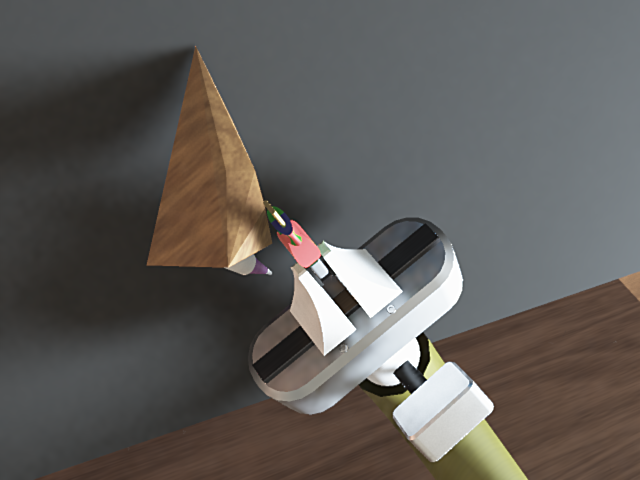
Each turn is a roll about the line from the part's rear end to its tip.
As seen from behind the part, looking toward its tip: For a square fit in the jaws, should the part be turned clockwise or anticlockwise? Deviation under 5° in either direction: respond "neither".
neither
